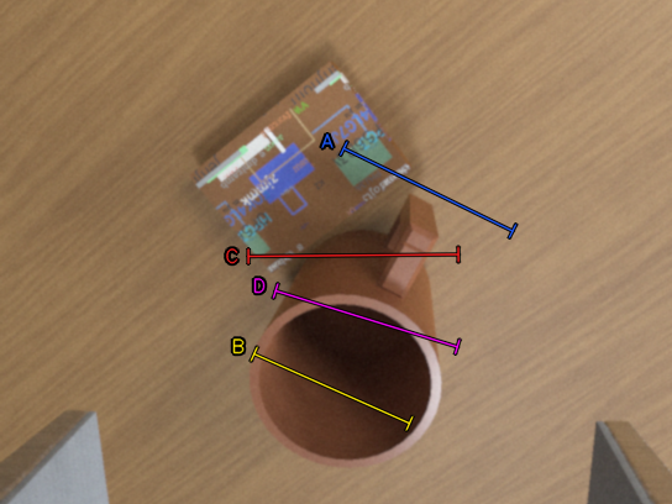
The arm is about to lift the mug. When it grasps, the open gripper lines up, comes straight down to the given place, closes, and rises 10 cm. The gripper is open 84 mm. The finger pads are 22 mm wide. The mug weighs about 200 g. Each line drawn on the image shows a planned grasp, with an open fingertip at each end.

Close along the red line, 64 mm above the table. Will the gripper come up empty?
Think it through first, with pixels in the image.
Open fingertips: [248, 256] and [458, 254]
Way in: clear.
The fingers overlap it by 27 mm from their tips.
Width at the pads: 45 mm
Once gripped, the pads press on it head-on.
Weight: about 200 g
Center of mass: [363, 315], 33 mm horizontally from the middle of where it's gripped
The pads can hold that.
Answer: No.
